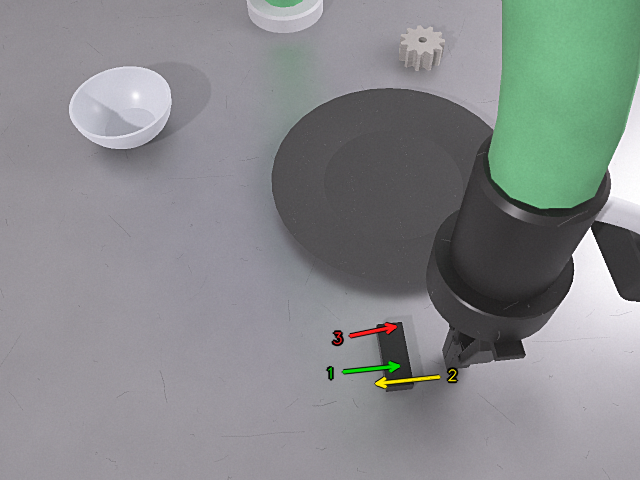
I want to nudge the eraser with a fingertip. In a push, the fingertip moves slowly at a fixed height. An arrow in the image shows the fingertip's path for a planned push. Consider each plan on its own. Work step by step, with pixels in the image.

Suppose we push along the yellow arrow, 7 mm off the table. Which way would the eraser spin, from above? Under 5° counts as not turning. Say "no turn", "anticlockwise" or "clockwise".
Center of mass: (394, 356)
Path: (438, 376) to (377, 383)
Looking along the push, its line passes 21 mm left of the center of mass.
Pushing on the left turns it clockwise.
Answer: clockwise

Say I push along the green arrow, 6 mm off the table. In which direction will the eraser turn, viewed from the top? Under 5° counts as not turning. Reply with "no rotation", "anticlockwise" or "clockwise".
Center of mass: (394, 356)
Path: (344, 371) to (398, 366)
Looking along the push, its line passes 9 mm right of the center of mass.
Pushing on the right turns it counterclockwise.
Answer: anticlockwise
